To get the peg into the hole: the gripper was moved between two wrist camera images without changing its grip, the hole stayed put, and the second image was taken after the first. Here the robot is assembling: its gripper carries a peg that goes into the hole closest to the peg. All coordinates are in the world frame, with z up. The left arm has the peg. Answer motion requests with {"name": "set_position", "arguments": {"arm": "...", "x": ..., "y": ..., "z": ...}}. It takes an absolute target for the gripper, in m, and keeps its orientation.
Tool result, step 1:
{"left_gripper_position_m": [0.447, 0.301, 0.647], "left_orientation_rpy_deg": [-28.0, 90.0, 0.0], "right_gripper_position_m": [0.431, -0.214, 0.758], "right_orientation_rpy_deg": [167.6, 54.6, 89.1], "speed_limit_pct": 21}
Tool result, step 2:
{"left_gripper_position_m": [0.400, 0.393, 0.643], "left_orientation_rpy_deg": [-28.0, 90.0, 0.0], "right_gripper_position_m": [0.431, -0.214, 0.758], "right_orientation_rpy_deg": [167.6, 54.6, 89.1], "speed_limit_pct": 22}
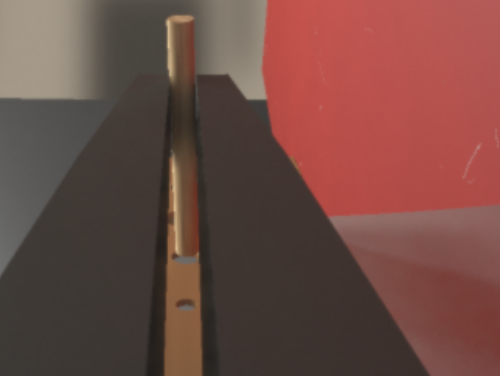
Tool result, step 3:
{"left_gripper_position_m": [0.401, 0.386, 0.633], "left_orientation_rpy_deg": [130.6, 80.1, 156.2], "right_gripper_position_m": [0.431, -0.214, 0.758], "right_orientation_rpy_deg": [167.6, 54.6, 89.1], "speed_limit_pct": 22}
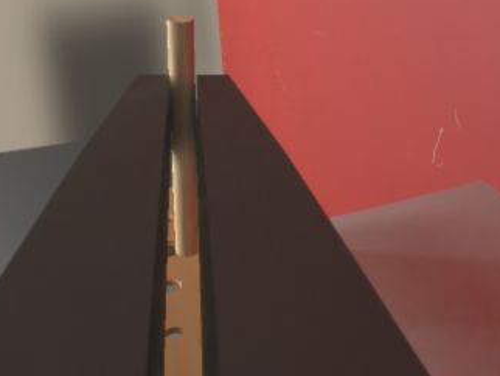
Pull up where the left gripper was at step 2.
[0.400, 0.393, 0.643]
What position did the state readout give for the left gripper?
[0.401, 0.386, 0.633]
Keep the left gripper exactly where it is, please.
{"name": "set_position", "arguments": {"arm": "left", "x": 0.401, "y": 0.386, "z": 0.633}}
